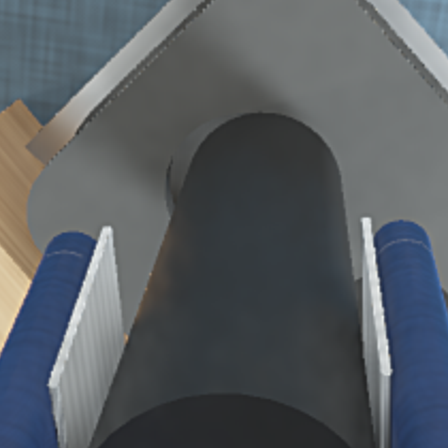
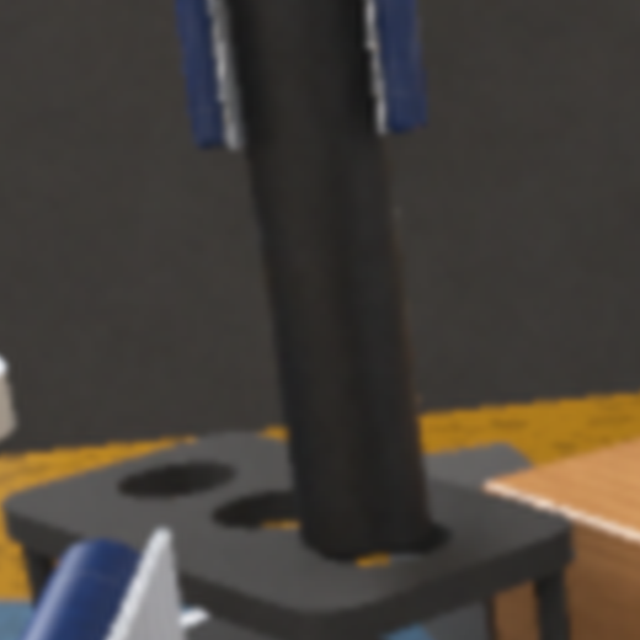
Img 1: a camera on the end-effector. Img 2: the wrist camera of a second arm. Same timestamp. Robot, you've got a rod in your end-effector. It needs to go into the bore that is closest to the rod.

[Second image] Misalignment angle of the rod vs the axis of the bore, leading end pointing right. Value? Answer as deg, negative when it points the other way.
0.0
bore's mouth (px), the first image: (245, 193)
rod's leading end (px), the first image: (264, 190)
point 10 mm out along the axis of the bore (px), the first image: (241, 214)
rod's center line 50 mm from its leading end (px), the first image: (248, 333)
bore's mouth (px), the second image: (384, 541)
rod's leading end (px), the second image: (366, 532)
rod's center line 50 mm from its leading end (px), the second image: (322, 187)
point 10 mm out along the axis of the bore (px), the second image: (376, 476)
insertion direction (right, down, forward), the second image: [0.07, 0.91, 0.41]
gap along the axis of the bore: 1.8 mm
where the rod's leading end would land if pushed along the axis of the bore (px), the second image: (367, 544)
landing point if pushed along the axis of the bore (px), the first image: (264, 186)
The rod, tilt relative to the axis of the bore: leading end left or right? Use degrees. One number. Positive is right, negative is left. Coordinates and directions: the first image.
0.0
